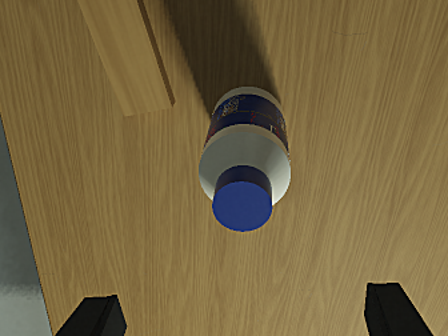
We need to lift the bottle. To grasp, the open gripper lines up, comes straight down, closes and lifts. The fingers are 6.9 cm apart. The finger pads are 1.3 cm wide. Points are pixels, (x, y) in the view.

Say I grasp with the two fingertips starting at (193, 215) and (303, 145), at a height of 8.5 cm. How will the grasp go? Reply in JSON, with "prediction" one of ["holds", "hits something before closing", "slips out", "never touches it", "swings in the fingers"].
{"prediction": "holds"}
